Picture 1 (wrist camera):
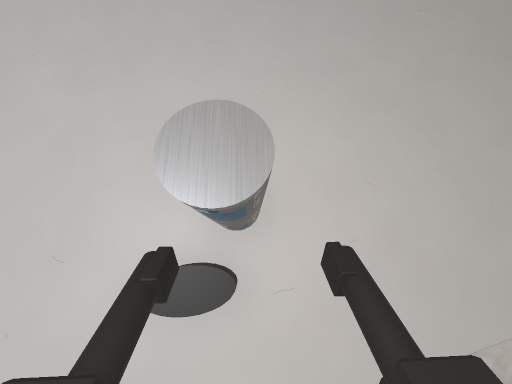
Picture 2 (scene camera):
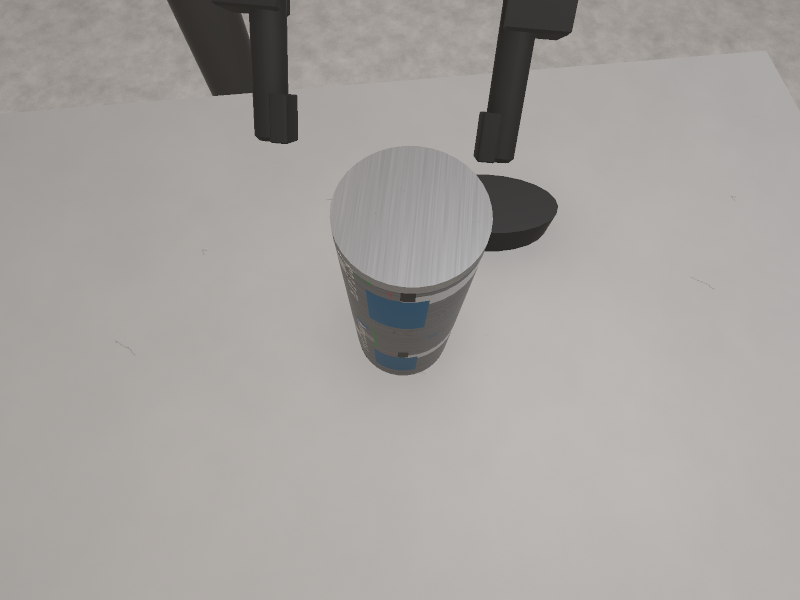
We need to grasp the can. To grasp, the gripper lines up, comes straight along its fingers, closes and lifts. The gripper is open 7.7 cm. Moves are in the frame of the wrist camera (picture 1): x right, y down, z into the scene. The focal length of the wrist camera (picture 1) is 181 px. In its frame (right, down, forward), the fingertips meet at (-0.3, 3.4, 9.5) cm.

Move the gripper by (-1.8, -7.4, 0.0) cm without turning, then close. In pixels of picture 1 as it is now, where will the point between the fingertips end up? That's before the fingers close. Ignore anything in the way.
(216, 115)

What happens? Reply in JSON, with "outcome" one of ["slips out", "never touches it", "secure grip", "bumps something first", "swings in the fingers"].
{"outcome": "secure grip"}
